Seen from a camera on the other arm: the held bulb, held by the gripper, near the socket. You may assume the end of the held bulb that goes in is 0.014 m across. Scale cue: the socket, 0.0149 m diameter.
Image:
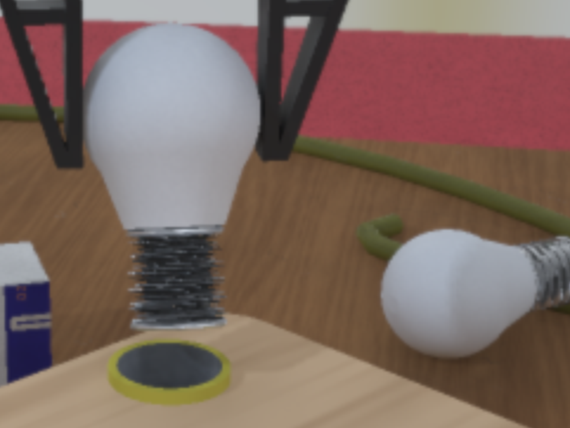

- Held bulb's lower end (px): (178, 327)
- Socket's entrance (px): (169, 364)
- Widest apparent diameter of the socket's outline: 105 px
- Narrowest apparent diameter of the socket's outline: 45 px
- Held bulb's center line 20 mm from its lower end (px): (172, 183)
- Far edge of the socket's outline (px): (169, 342)
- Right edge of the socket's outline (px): (222, 365)
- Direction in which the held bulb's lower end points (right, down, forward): [0.04, 1.00, 0.01]
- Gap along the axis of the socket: 6 mm
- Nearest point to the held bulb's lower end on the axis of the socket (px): (169, 324)
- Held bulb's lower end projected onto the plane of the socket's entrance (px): (178, 367)
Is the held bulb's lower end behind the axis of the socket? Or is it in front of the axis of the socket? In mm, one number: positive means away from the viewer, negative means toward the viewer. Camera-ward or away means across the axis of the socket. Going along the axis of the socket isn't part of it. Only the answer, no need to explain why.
-1
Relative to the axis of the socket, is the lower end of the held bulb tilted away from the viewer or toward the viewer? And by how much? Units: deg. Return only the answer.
20 degrees toward
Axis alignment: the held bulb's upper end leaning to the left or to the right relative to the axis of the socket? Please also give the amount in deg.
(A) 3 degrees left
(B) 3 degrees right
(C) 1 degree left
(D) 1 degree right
A
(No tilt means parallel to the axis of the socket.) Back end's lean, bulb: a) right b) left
b
